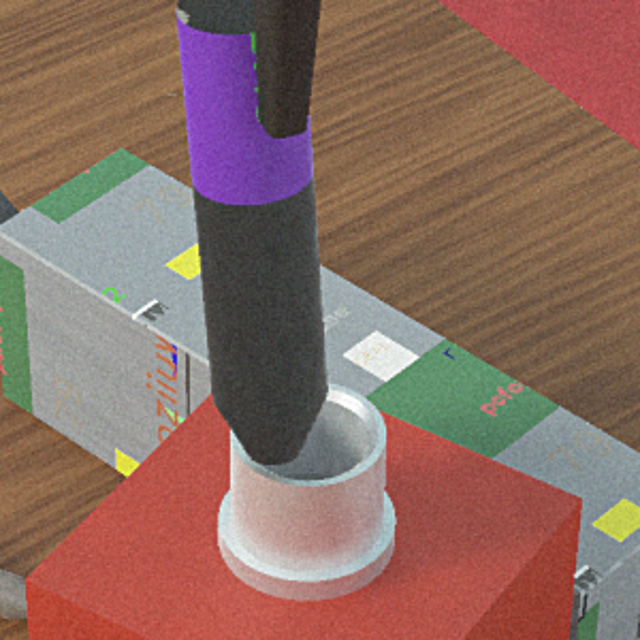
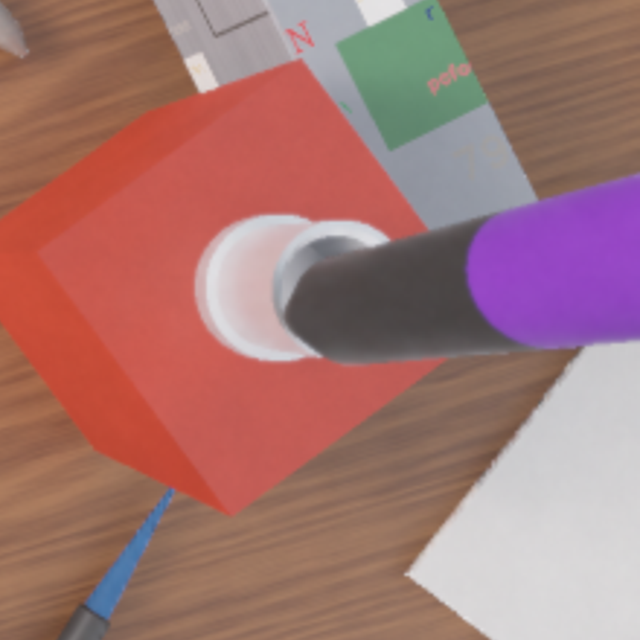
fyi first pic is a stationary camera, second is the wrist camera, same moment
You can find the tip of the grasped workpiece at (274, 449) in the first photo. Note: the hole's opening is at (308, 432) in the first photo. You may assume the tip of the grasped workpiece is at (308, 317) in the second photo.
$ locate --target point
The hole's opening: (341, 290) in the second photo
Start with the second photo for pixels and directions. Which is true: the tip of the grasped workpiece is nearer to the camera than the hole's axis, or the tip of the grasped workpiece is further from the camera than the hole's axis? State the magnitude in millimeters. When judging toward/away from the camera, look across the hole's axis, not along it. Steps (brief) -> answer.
The second photo: tip at (308, 317), hole at (341, 290)
The first photo: tip at (274, 449), hole at (308, 432)
Let g be the gap along the axis, d the offset away from the second photo's camera, and s the offset downward in the second photo
s ≈ 5.0 mm
In the second photo it looks -4.6 mm out along the axis: 0.54 g + 0.84 d - 0.02 s = -4.6
In the first photo it looks -5.2 mm across the axis (right is positive): 0.95 d + 0.31 s = -5.2
Solving: g = 2.7 mm, d = -7.1 mm
Answer: nearer, 7.1 mm
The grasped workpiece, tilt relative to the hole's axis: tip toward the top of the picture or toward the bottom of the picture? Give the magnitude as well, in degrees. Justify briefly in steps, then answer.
Tip at (308, 317)
50 mm back along its center line: (549, 274)
If it were straight, that would be at (561, 339)
The difference has a component of 63.9 px toward the top of the picture
At about 8.23 px/mm, that's 63.9 / 8.23 = 7.8 mm
Its back end leans asin(7.8 / 50) = 9° that way, so its tip points toward the bottom of the picture
Answer: down, 9°
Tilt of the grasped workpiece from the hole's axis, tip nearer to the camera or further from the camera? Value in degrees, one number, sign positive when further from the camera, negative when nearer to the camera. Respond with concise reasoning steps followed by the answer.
If it were straight, the grasped workpiece would be seen about 32° from end-on
It's seen about 31° from end-on
Its back end leans 32 - 31 = 1° nearer to the camera, so its tip points further from the camera
Answer: +1
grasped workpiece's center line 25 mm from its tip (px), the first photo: (263, 312)
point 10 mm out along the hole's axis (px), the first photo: (309, 385)
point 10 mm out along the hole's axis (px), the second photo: (380, 291)
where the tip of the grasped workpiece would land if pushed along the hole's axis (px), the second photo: (299, 316)
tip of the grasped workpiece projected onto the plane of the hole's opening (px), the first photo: (274, 462)
